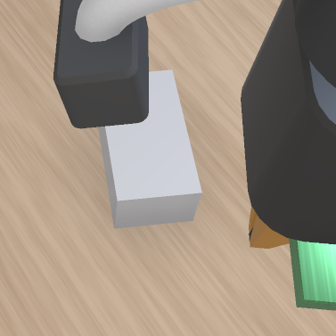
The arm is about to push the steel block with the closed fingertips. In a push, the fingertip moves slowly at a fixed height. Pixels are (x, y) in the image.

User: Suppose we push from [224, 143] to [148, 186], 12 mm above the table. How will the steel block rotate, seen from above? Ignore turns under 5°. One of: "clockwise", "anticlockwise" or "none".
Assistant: clockwise
